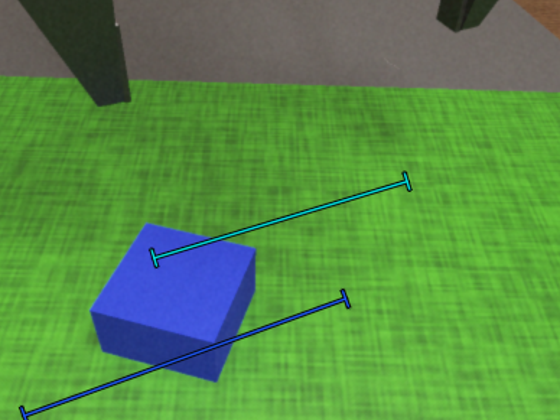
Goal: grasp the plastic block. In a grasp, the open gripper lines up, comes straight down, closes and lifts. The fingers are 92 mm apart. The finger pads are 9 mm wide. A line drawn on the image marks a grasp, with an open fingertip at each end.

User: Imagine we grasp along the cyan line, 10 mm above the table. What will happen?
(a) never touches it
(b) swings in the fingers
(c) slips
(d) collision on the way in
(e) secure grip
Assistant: d
